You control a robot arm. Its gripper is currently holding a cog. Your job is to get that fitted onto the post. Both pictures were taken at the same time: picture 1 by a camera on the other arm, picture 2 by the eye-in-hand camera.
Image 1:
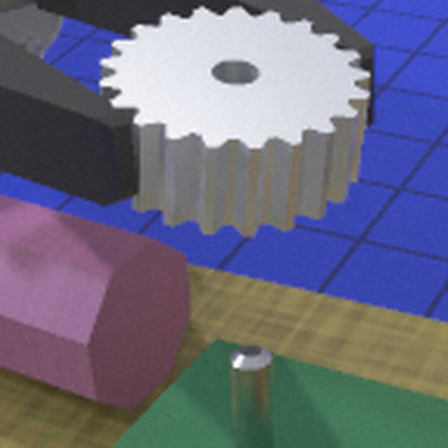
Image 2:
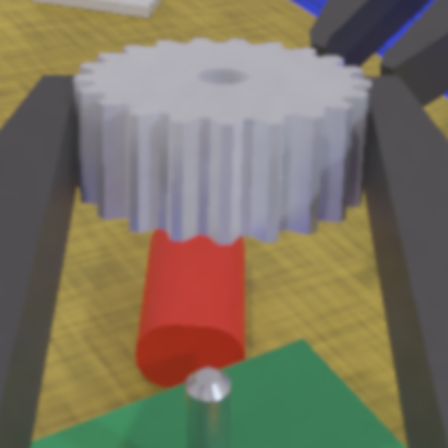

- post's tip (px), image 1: [250, 350]
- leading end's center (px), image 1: [230, 156]
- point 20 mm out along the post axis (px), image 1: [246, 232]
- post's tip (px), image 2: [208, 376]
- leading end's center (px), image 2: [219, 182]
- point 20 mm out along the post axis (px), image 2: [208, 254]
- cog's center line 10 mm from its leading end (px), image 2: [221, 104]
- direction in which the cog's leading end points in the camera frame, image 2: [-0.02, 0.96, 0.26]
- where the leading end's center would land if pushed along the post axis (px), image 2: [219, 384]
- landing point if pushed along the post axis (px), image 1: [237, 349]
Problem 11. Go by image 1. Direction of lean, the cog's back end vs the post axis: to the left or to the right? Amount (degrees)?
right, 5 deg
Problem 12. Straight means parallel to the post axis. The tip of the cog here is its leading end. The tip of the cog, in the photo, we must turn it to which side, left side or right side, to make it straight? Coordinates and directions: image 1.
right
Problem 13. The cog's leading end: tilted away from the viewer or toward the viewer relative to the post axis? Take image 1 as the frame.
away
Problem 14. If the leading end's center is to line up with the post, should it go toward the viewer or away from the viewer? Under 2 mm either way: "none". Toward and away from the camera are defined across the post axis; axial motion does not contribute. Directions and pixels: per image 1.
none
